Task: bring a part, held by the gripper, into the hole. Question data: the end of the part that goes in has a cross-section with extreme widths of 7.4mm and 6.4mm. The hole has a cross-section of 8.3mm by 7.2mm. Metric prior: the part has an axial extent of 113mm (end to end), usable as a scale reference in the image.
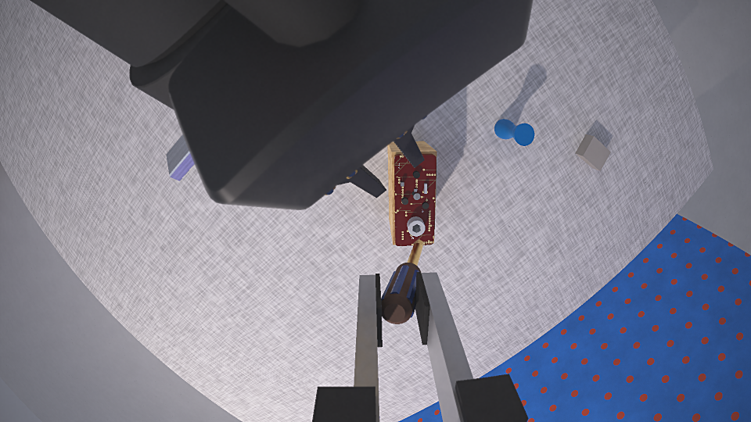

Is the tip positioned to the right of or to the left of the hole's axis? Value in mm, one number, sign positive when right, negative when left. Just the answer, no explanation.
-2.1
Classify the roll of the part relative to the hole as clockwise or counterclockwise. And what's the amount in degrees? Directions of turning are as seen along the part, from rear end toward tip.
Hard to tell from this view: somewhere between 14.0° clockwise and 17.0° counterclockwise. I'd look again from closer, or from another side.
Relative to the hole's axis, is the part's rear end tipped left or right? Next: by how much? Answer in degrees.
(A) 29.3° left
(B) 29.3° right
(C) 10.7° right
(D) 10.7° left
D
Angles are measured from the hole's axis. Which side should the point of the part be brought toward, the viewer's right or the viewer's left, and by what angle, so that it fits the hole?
The viewer's left, 10.7°
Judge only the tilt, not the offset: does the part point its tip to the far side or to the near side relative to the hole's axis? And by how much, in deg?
11.4° to the far side
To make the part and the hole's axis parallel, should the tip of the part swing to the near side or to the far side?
Near side
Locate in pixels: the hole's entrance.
(416, 228)
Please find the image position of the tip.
(419, 243)
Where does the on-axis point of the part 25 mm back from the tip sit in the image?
(415, 253)
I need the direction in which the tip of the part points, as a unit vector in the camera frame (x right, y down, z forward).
[0.23, -0.20, 0.95]
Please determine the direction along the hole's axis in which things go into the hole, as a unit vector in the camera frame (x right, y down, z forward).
[-0.01, -0.33, 0.94]
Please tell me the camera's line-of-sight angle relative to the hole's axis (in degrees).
23.6
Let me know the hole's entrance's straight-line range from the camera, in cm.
29.3 cm
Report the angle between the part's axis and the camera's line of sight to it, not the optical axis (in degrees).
18.3
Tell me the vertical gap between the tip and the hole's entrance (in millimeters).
31.1
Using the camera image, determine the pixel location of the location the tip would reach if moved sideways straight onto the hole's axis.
(421, 243)
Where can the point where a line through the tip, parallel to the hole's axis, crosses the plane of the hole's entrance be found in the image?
(414, 228)
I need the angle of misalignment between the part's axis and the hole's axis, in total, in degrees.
15.6
